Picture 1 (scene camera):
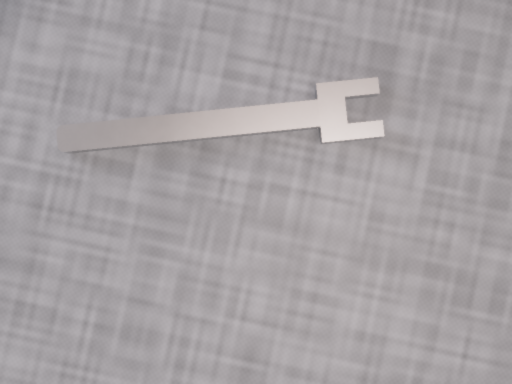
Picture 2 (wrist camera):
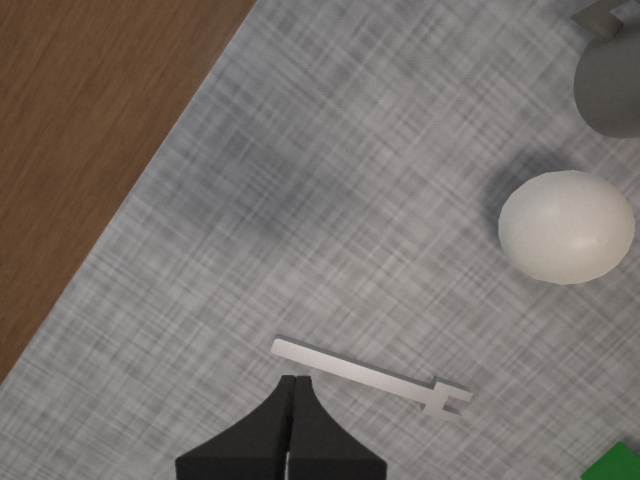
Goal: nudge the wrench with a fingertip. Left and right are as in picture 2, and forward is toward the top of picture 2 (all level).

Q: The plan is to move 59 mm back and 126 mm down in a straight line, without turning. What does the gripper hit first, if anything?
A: The wrench
